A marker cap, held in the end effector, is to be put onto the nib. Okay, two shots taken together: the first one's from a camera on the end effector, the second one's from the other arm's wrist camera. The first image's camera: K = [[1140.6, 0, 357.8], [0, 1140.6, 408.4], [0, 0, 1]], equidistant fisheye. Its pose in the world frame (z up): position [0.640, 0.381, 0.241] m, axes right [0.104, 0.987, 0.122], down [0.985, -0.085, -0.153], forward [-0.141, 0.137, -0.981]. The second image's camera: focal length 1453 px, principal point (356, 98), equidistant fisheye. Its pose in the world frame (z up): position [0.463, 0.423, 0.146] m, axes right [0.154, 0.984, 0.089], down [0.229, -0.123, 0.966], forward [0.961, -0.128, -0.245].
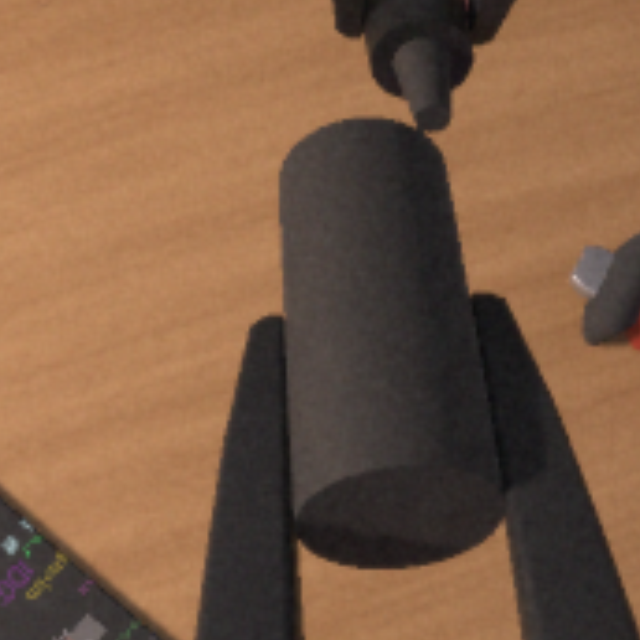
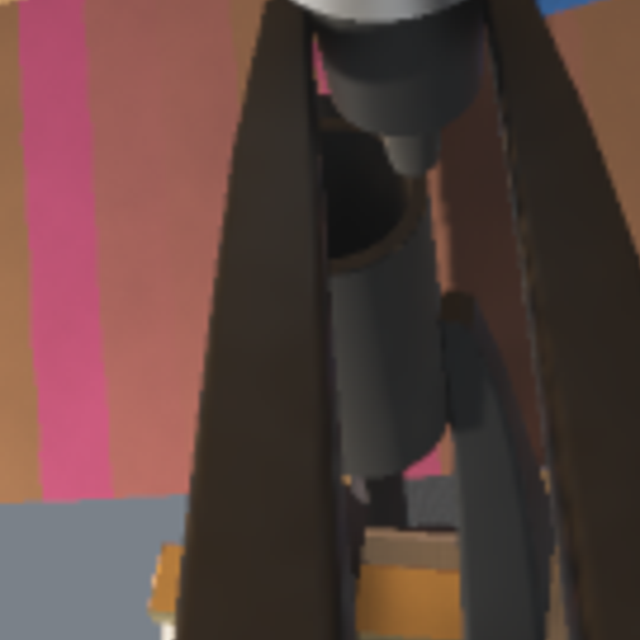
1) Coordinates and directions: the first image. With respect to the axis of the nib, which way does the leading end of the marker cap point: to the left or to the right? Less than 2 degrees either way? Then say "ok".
ok
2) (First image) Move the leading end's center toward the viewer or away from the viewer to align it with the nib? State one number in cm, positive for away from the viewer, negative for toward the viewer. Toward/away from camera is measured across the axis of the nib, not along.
-0.07
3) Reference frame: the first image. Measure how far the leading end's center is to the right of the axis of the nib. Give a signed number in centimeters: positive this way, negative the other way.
-0.90
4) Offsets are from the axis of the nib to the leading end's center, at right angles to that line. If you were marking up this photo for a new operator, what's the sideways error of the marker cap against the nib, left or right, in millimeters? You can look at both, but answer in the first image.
Left, 9.0 mm
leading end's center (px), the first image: (362, 179)
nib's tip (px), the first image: (432, 119)
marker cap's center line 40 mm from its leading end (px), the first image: (396, 483)
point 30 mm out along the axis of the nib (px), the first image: (467, 316)
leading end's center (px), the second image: (328, 192)
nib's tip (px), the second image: (414, 157)
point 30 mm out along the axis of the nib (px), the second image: (435, 327)
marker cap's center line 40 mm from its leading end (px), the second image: (369, 390)
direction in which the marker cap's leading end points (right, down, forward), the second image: [-0.10, -0.64, -0.76]
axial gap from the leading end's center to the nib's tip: 0.77 cm
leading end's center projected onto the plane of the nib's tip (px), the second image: (318, 142)
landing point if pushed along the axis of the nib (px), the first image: (357, 134)
